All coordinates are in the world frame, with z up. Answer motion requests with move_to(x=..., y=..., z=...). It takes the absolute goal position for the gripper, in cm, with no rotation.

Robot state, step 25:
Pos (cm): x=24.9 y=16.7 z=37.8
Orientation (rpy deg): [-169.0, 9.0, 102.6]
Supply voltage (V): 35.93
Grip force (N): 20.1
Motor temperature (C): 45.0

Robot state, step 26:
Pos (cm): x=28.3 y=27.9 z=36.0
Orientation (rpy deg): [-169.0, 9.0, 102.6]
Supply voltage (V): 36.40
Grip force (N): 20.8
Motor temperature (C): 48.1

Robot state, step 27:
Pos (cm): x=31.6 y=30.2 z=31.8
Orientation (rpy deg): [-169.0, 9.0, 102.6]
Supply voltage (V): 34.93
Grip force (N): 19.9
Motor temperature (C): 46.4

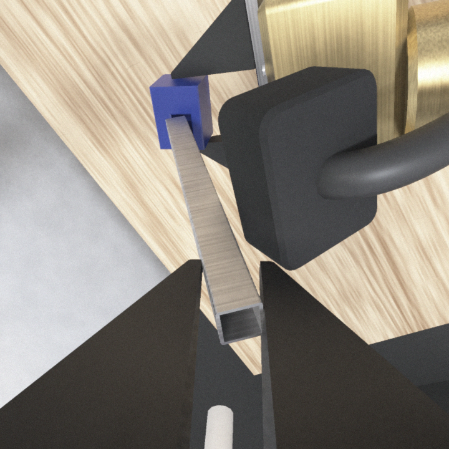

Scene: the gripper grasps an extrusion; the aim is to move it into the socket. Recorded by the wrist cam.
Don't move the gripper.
move_to(x=31.6, y=30.2, z=31.8)
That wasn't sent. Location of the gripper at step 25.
x=24.9 y=16.7 z=37.8
